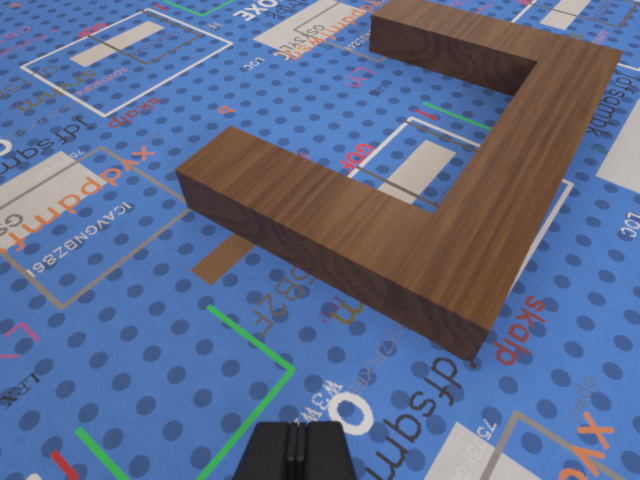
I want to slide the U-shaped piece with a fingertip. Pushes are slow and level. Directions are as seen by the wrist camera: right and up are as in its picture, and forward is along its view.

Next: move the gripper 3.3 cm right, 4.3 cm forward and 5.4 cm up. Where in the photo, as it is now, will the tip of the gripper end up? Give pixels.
(405, 227)

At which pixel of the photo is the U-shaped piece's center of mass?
(454, 133)

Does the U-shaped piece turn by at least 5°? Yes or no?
No

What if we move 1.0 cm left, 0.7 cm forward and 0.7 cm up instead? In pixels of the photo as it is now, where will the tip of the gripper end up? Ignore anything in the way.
(260, 406)

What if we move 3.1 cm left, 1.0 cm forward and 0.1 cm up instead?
(179, 427)
